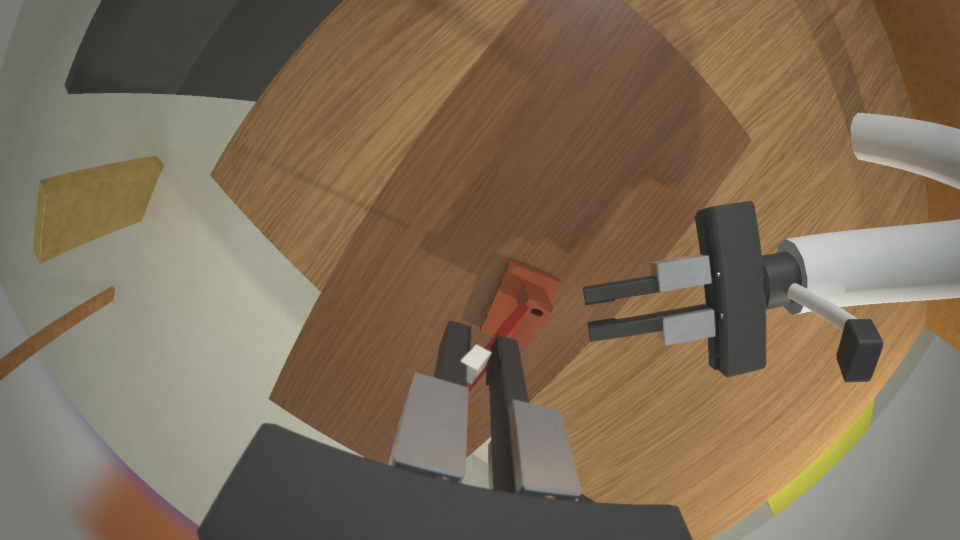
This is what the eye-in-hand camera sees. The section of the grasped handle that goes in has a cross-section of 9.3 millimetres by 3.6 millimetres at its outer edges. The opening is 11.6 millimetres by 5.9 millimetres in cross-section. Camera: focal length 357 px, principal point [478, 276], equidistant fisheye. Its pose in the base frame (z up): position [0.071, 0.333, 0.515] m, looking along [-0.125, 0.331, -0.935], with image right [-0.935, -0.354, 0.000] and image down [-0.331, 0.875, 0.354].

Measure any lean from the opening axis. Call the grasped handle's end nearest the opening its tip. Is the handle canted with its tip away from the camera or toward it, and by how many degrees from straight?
Tip away from the camera, 14°

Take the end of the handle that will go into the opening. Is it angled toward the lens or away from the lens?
Away from the lens

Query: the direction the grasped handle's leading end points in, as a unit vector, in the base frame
[-0.37, 0.00, -0.93]

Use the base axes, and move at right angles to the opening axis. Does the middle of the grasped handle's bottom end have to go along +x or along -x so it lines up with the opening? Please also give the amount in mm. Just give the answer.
13.4 mm -x

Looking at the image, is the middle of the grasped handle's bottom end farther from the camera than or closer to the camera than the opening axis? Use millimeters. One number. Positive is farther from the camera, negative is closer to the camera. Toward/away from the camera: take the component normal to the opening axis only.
-11.8

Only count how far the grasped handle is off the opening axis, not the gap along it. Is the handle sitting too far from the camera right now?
No

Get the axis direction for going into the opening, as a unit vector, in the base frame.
[0.00, 0.00, -1.00]

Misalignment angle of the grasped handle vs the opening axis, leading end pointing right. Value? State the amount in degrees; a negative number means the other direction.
+17

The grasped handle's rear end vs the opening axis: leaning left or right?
Left
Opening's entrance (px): [537, 312]
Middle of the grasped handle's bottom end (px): [525, 306]
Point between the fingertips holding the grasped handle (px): [478, 343]
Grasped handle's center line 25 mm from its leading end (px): [517, 315]
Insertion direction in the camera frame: [0.00, -0.35, 0.94]
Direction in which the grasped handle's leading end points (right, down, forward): [0.35, -0.20, 0.91]
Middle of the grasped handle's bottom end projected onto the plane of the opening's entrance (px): [524, 303]
